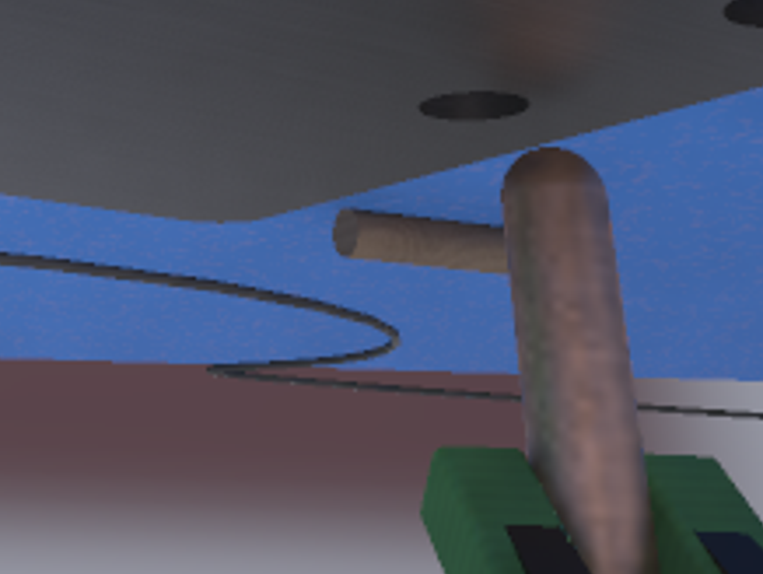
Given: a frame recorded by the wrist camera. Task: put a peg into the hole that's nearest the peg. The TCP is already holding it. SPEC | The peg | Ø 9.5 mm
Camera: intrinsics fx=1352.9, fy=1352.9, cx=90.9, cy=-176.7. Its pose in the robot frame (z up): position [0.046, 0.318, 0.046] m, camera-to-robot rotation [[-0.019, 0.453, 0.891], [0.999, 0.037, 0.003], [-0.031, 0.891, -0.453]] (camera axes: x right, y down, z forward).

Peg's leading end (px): (547,148)
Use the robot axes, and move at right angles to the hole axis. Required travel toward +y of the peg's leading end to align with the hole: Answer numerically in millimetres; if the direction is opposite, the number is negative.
-7.5
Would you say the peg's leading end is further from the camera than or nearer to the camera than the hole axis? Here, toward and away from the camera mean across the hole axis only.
Further
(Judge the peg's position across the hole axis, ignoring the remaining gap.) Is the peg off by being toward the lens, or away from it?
Away from the lens, 5.1 mm.
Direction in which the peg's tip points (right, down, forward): [0.03, -0.89, 0.45]
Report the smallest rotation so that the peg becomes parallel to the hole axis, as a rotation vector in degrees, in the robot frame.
[0, 0, 0]
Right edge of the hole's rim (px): (530,104)
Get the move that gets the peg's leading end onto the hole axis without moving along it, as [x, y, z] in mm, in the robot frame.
[-2.9, -7.5, 0.0]
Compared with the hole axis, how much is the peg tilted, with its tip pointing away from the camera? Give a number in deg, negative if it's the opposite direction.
0.0
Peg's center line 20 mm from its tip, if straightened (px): (575,376)
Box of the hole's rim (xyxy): [417, 91, 530, 120]
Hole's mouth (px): (473,106)
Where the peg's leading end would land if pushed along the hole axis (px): (544,117)
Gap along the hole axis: 3.0 mm
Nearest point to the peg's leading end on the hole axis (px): (476,138)
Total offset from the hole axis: 8.1 mm
